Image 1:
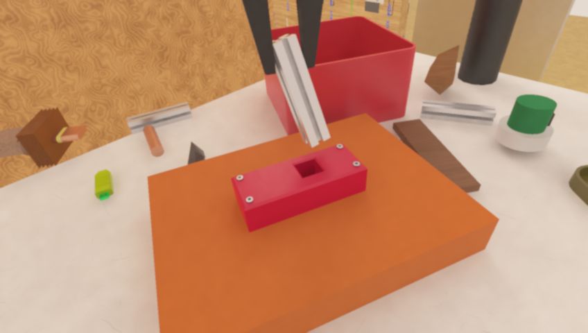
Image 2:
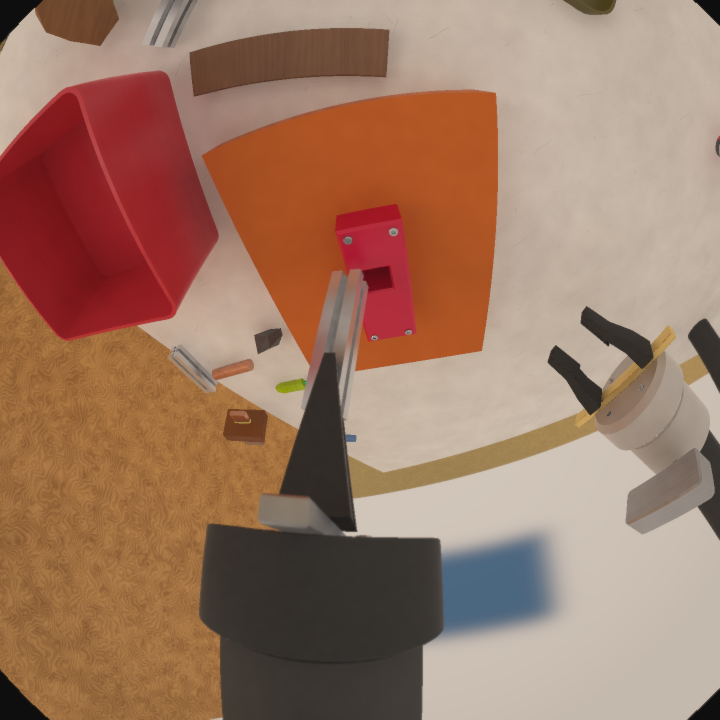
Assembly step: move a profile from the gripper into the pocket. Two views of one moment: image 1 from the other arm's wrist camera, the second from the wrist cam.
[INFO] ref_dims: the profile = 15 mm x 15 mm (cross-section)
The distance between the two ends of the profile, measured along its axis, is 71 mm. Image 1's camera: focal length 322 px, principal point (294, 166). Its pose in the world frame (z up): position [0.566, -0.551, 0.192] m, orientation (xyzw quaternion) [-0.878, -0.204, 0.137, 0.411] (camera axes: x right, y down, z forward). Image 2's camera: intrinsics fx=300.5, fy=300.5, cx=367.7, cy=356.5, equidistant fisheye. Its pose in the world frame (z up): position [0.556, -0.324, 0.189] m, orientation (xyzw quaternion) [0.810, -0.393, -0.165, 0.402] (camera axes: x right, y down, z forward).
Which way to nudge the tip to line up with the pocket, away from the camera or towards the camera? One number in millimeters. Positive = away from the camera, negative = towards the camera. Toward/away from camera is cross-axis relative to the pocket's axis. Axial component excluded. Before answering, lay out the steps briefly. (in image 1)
Image 1: tip at (316, 139), pocket at (308, 166)
Image 2: tip at (350, 279), pocket at (377, 280)
Let g be the gap along the axis, d the offset away from image 1's camera, and s the offset to the right in image 1
s ≈ 6.3 mm
In image 1 it looks 19.0 mm out along the axis: 0.78 g + 0.63 d - 0.01 s = 19.0
In image 2 it looks -13.5 mm across the axis (right is positive): -0.94 d + 0.33 s = -13.5
Solving: g = 11.1 mm, d = 16.6 mm
=> -16.6

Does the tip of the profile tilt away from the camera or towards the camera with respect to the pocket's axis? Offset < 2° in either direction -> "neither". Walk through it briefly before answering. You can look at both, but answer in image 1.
If it were straight, the profile would be seen about 56° from end-on
It's seen about 64° from end-on
Its rear end leans 64 - 56 = 8° away from the camera, so its tip points towards the camera
=> Towards

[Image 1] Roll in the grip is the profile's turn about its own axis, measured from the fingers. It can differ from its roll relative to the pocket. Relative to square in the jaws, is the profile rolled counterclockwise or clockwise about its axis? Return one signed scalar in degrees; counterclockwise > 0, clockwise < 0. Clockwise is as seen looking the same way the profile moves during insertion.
13

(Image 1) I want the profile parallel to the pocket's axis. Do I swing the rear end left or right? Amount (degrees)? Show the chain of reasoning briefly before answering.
Tip at (316, 139)
50 mm back along its center line: (292, 72)
If it were straight, that would be at (314, 71)
The difference has a component of 22.2 px left
At about 1.62 px/mm, that's 22.2 / 1.62 = 13.7 mm
Its rear end leans asin(13.7 / 50) = 16° that way, so its tip points right
=> Right, 16°

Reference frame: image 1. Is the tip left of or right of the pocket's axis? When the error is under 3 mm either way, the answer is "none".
Right

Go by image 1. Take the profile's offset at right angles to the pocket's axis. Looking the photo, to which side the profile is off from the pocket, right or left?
Right
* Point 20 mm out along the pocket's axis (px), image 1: (307, 143)
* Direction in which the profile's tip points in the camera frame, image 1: [0.34, 0.80, 0.49]
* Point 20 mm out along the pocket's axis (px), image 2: (380, 303)
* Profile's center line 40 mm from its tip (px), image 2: (336, 348)
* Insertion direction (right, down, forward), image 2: [-0.05, -0.78, 0.62]
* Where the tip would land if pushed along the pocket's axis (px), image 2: (350, 267)
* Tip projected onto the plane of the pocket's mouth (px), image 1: (316, 152)
